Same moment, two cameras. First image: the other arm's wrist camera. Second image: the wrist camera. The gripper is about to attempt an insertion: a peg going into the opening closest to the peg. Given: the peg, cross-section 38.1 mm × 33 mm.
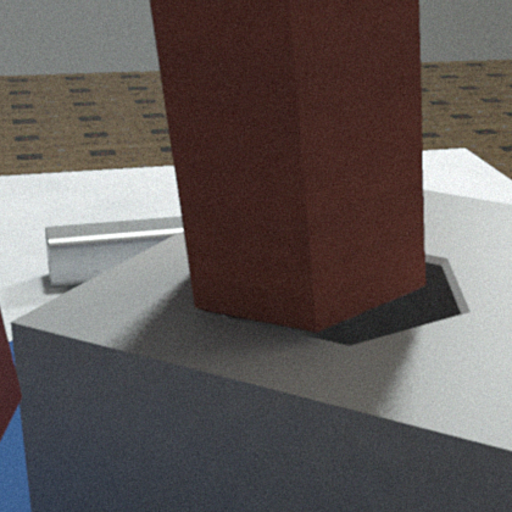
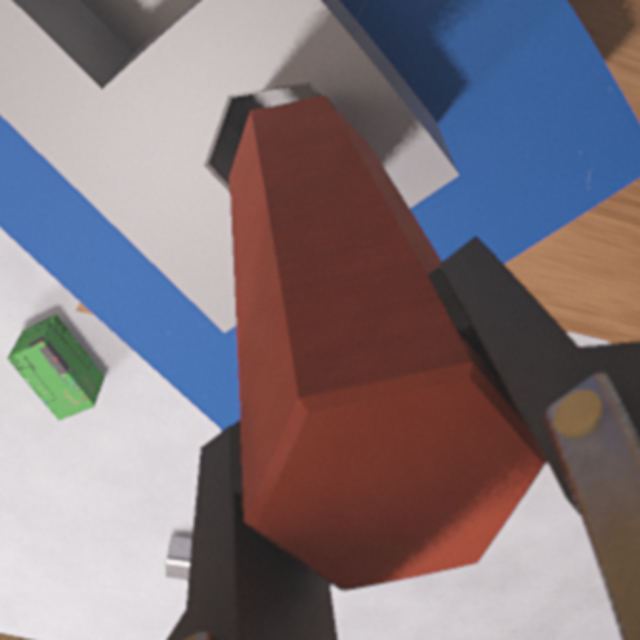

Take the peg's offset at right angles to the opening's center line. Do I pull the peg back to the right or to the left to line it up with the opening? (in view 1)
right
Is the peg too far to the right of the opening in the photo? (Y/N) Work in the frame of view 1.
N
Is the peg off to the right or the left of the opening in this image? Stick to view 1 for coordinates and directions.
The left
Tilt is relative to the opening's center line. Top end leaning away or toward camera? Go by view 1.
toward
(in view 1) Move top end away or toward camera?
away
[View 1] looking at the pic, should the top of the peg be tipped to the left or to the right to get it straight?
right
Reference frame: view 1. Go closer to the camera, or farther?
Farther.
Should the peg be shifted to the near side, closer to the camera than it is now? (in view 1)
No
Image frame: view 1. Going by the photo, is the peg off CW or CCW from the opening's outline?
It's off 2° CCW.
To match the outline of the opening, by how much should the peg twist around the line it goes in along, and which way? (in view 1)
Clockwise, 2°.
